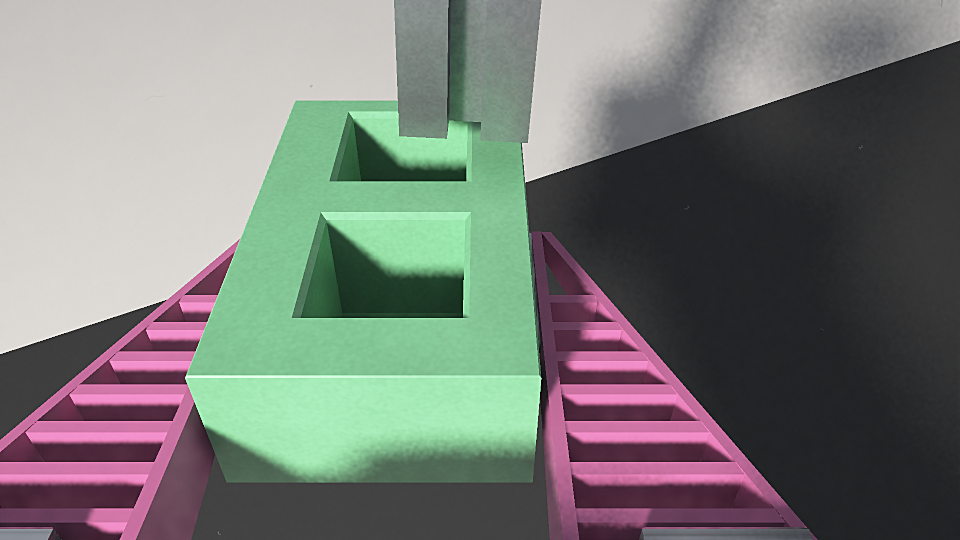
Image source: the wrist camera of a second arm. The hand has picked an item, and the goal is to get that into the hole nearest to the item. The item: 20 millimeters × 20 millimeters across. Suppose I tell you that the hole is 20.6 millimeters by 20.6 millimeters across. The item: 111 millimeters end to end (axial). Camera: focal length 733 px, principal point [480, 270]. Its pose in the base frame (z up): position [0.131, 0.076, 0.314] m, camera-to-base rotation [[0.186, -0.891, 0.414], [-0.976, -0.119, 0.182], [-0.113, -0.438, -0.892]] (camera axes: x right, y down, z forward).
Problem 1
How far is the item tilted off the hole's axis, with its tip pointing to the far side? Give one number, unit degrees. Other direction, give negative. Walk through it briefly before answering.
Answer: Tip at [466, 107]
10 mm back along its center line: [468, 50]
If it were straight, that would be at [465, 50]
The difference has a component of 0.4 px to the near side
At about 2.76 px/mm, that's 0.4 / 2.76 = 0.1 mm
Its tail end leans asin(0.1 / 10) = 1° that way, so its tip points to the far side
Answer: +1

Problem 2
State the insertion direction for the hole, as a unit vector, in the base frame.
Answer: [-0.40, 0.03, -0.92]

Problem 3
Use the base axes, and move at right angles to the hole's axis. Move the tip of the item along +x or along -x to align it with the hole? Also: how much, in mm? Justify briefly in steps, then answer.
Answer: Move right ≈ -10.4 mm, along [0.25, -0.96, -0.14]
Move to the far side ≈ -1.6 mm, along [0.88, 0.28, -0.38]
x: -10.4 × 0.25 + -1.6 × 0.88 = -4.0 mm
Answer: -x, 4.0 mm

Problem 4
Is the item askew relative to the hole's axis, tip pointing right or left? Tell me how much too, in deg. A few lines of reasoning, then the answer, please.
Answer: Tip at [466, 107]
10 mm back along its center line: [468, 50]
If it were straight, that would be at [465, 50]
The difference has a component of 2.5 px right
At about 6.39 px/mm, that's 2.5 / 6.39 = 0.4 mm
Its tail end leans asin(0.4 / 10) = 2° that way, so its tip points left
Answer: Left, 2 degrees

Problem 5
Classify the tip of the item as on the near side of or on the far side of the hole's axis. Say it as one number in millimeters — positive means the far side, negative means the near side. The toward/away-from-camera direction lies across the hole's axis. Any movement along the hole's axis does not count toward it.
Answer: +1.6

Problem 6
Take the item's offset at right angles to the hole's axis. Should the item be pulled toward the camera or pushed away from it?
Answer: pulled

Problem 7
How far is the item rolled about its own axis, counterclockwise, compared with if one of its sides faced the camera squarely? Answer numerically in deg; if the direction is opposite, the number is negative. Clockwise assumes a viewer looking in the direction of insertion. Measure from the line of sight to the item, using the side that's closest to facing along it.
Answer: -2

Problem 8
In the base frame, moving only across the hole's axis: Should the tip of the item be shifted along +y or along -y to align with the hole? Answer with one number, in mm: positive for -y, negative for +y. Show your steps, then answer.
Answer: Move right ≈ -10.4 mm, along [0.25, -0.96, -0.14]
Move to the far side ≈ -1.6 mm, along [0.88, 0.28, -0.38]
y: -10.4 × -0.96 + -1.6 × 0.28 = 9.5 mm
Answer: -9.5

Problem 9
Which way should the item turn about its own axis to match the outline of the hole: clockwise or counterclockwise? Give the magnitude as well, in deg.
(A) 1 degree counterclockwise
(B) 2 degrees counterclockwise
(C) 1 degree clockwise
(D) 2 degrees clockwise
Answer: B

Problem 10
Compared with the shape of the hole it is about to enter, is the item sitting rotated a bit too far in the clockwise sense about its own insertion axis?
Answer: Yes

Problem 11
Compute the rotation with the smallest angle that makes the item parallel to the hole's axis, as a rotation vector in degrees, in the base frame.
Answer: [-2, 0, 1]
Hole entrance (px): [405, 144]
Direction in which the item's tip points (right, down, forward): [-0.04, 0.75, 0.66]
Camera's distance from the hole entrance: 12.6 cm
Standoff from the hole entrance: 5.6 mm
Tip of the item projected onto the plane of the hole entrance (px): [466, 137]
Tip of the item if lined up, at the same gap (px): [403, 114]
